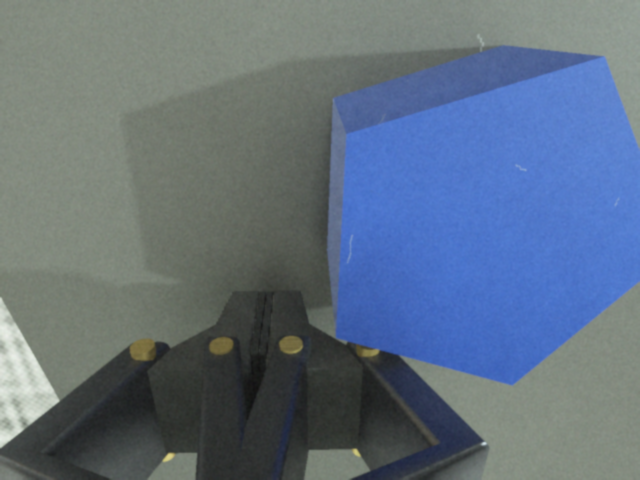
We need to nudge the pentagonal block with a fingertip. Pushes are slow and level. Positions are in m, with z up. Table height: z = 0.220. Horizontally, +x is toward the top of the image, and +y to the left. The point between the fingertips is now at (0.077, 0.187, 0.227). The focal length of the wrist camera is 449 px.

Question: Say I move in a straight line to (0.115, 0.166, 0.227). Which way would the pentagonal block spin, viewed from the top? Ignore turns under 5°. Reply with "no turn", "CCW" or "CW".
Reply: CW
